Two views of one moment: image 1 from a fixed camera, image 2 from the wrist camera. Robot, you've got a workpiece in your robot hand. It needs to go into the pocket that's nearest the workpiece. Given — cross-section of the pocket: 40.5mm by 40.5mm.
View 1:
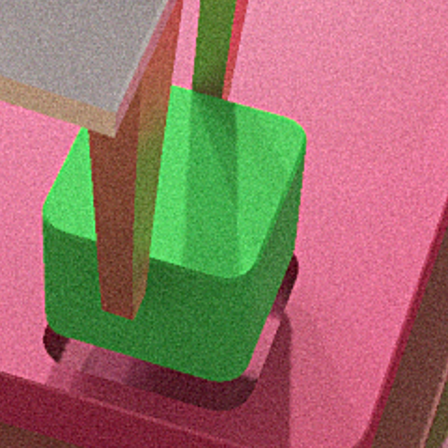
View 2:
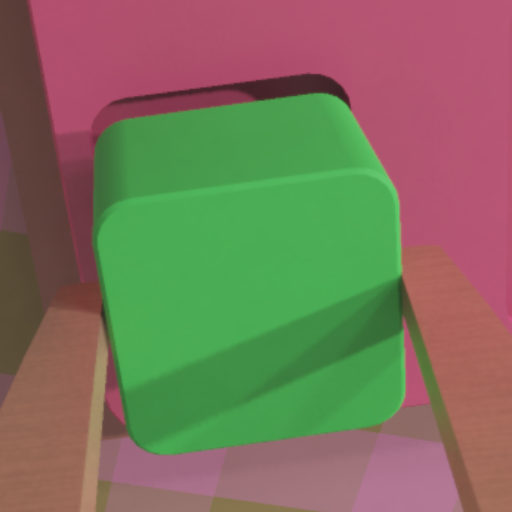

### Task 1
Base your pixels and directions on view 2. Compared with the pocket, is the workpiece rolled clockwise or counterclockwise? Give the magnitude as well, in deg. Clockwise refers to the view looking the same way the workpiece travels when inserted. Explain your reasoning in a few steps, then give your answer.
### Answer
Across its leading end, its midline runs from (113, 242) to (354, 209)
Matched to the pocket, that would run from (113, 242) to (354, 209)
So it's rolled about 0°
Answer: 0°

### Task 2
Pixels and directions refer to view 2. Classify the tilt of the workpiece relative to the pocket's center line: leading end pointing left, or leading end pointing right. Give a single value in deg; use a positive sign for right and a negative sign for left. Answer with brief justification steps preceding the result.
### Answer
Leading end at (234, 226)
30 mm back along its center line: (256, 318)
If it were straight, that would be at (253, 318)
The difference has a component of 2.4 px right
At about 7.62 px/mm, that's 2.4 / 7.62 = 0.3 mm
Its rear end leans asin(0.3 / 30) = 1° that way, so its leading end points left
Answer: -1

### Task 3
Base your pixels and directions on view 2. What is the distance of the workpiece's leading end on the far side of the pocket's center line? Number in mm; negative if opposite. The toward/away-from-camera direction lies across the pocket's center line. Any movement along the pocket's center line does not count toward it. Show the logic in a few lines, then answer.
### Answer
View 2: leading end at (234, 226), pocket at (230, 209)
View 1: leading end at (172, 278), pocket at (173, 302)
Let g be the gap along the axis, d the offset away from view 2's camera, and s the offset to the right in view 2
s ≈ 0.0 mm
In view 2 it looks 2.7 mm out along the axis: 0.4 g + 0.92 d = 2.7
In view 1 it looks 4.4 mm out along the axis: 0.57 g - 0.18 d + 0.8 s = 4.4
Solving: g = 7.6 mm, d = -0.4 mm
Answer: -0.4
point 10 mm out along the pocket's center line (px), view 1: (174, 271)
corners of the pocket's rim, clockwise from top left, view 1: (108, 192), (307, 250), (241, 419), (32, 356)
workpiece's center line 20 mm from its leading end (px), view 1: (175, 212)
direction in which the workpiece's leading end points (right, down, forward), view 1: [-0.07, 0.61, 0.79]
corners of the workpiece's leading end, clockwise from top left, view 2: (93, 126), (347, 91), (360, 315), (131, 347)
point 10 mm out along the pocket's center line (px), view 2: (235, 235)
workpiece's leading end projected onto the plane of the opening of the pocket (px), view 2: (230, 207)
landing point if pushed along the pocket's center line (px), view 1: (171, 301)
